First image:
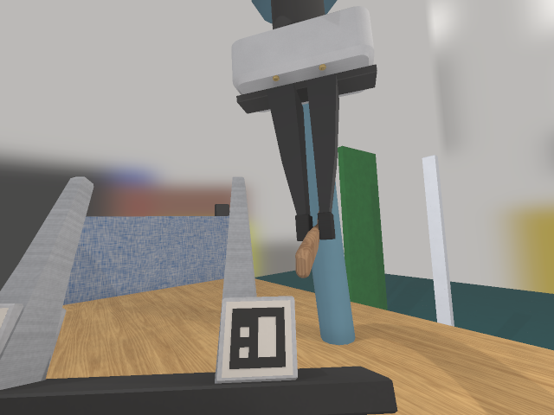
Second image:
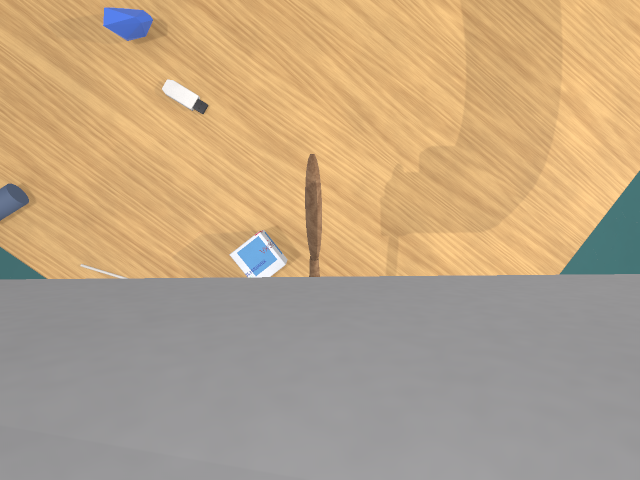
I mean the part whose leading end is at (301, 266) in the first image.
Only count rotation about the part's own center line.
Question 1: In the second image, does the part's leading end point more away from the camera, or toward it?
away

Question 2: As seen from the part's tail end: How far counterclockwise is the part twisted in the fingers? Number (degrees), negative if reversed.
6

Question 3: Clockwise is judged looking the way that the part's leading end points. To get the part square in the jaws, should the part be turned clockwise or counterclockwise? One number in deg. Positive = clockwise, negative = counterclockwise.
6

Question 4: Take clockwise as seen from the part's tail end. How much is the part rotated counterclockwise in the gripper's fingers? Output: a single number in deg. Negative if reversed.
6
